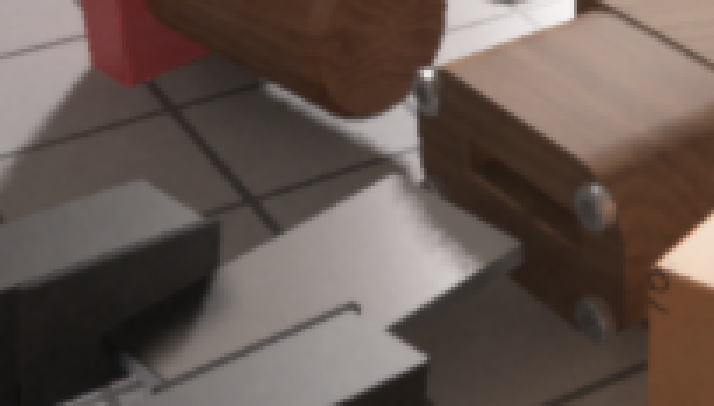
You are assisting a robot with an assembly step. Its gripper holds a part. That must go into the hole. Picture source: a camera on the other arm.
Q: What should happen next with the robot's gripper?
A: Swing the part's rear end 6° up in the image and 7° away from the camera, pivoting on its tip. Shift the part 1 mm toward the camera. Then guide it straight in.
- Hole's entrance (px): (521, 193)
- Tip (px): (458, 216)
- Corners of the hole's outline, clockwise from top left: (465, 138), (580, 219), (580, 252), (466, 170)
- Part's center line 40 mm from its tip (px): (227, 351)
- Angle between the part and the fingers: 9°
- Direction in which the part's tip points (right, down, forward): [0.64, -0.36, 0.68]
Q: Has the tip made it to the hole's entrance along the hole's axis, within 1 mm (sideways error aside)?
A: No
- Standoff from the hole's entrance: 10 mm
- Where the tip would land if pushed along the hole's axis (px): (517, 191)
